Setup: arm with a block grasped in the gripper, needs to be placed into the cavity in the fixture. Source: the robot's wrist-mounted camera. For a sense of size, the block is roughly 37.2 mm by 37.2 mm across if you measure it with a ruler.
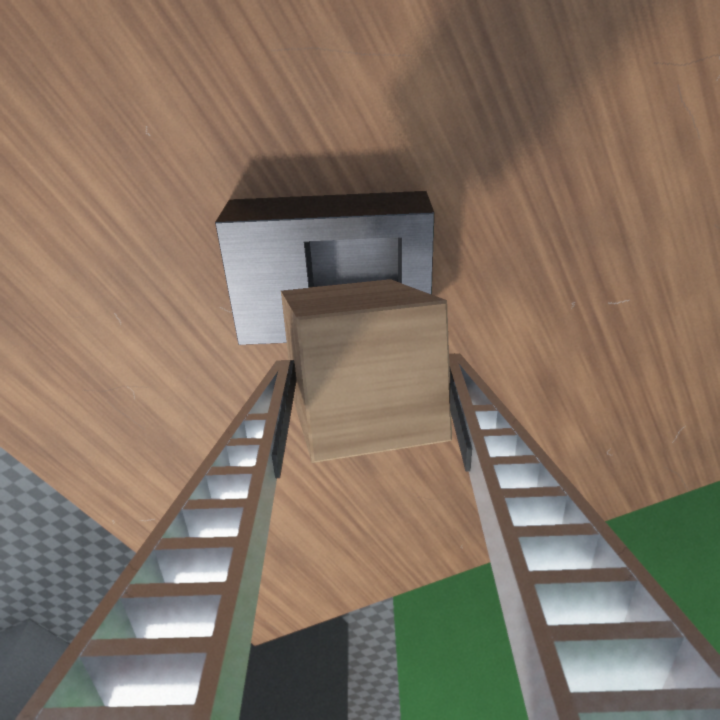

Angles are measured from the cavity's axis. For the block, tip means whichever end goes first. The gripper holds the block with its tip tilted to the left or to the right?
The tip is tilted to the left.

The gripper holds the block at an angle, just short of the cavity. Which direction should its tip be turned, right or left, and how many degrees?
Right, 10.8 degrees

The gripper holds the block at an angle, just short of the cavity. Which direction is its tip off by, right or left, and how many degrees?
Left, 10.8 degrees

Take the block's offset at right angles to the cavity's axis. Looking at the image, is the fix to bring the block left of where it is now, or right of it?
The fix is to bring it right.

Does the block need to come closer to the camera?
No.

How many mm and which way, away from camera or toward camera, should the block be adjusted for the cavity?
2 mm away from the camera.

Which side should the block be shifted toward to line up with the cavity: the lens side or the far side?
the far side

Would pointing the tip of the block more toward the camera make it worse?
No

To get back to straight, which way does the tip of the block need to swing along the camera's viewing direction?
Toward the camera
